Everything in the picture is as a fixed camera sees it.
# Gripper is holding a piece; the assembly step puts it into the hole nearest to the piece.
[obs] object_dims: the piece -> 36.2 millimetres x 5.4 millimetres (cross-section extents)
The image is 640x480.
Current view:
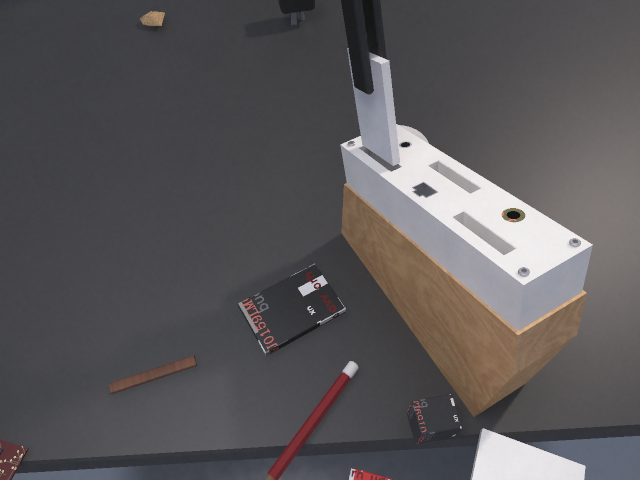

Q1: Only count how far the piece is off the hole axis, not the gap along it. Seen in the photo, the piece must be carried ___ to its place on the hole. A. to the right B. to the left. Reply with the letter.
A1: B
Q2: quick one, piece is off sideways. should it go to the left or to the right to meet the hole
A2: to the left
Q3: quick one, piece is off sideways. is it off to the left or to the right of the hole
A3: to the right
